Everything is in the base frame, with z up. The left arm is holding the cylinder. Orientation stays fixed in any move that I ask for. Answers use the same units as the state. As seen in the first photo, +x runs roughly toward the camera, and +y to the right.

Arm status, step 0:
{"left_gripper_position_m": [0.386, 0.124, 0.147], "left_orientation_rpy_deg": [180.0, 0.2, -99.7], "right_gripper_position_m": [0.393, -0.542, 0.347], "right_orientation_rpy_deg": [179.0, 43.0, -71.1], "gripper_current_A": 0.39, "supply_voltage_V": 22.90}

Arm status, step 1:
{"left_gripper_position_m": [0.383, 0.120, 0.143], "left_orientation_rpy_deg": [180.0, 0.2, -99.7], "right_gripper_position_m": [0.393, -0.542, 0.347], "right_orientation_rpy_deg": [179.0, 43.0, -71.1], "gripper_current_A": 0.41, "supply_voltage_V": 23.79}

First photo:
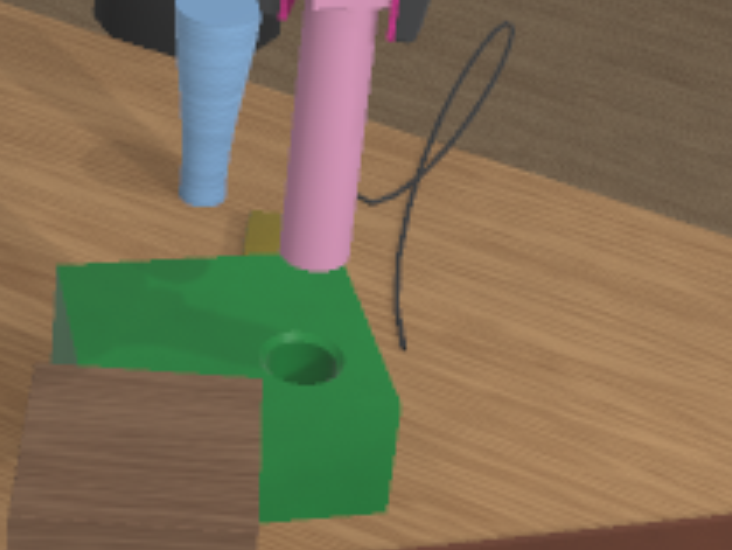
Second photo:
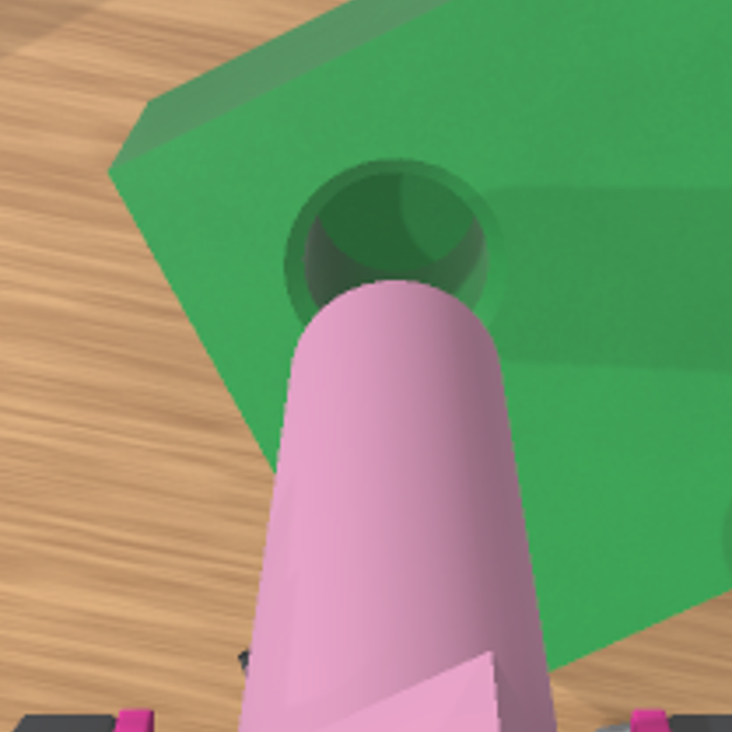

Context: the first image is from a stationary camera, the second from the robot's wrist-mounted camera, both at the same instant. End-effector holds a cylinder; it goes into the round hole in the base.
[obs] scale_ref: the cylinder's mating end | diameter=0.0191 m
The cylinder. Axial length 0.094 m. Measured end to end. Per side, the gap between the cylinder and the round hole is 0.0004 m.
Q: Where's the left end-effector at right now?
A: [0.383, 0.120, 0.143]
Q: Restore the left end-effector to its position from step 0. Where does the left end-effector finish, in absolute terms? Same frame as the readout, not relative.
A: [0.386, 0.124, 0.147]
